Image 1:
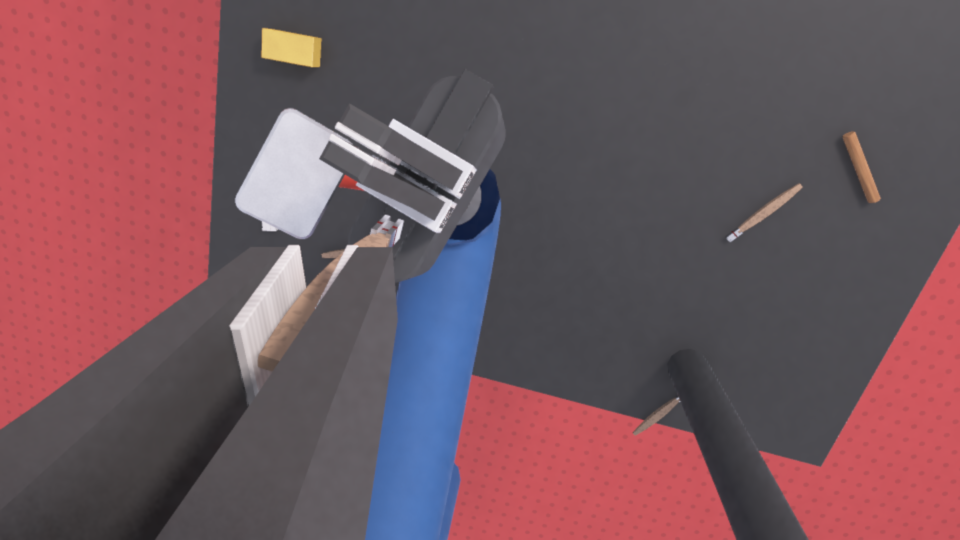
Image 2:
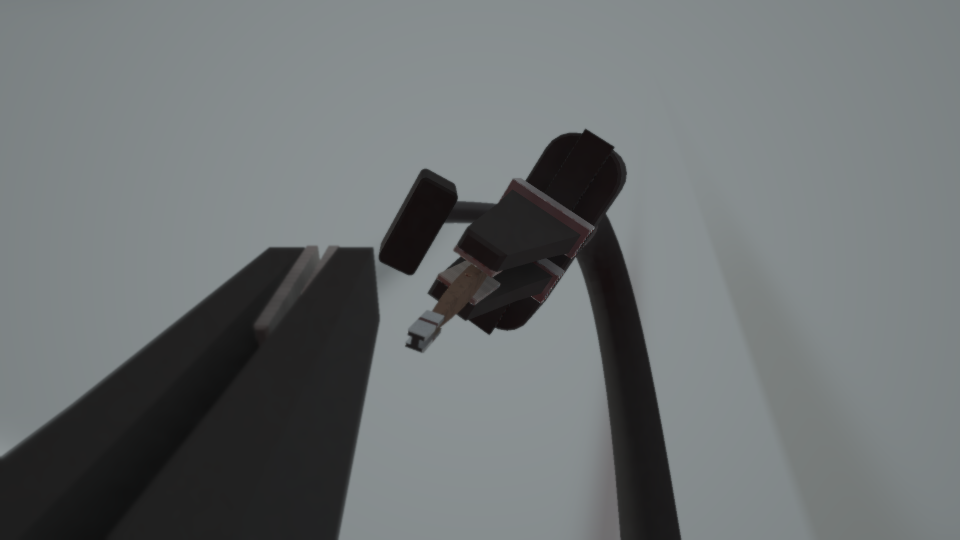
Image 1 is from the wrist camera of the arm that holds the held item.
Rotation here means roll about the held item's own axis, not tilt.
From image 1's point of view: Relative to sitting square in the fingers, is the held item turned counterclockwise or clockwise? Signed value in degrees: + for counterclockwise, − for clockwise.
-16
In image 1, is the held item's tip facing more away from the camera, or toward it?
away
